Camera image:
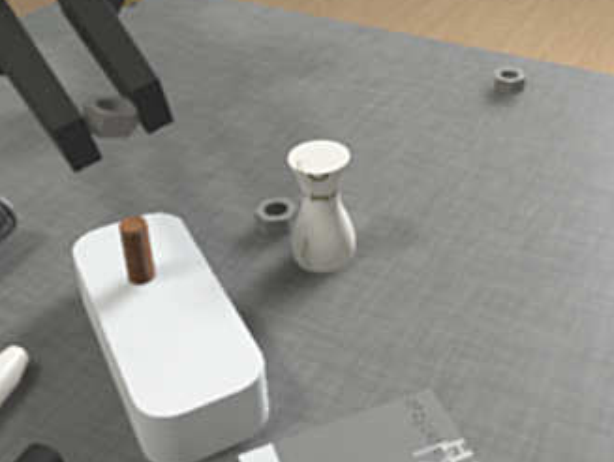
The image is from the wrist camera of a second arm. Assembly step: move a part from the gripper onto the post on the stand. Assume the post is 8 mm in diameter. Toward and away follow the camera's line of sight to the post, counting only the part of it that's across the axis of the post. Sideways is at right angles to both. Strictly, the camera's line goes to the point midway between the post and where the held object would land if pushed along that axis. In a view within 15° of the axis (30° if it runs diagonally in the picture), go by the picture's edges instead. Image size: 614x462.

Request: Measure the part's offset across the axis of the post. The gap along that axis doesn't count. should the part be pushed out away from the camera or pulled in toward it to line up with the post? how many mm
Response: pulled in toward the camera, 4 mm

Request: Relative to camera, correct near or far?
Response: Near

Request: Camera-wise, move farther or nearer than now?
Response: Nearer

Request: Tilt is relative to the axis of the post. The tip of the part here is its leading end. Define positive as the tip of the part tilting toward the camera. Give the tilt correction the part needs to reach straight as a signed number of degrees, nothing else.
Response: -4

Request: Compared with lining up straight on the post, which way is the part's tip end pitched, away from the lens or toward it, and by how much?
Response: Toward the lens, 4°

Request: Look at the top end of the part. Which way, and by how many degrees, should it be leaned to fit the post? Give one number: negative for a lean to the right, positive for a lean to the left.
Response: +16°

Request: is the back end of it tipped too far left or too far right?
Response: right

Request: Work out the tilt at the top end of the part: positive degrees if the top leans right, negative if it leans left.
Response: +16°

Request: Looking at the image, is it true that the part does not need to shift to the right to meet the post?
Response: No
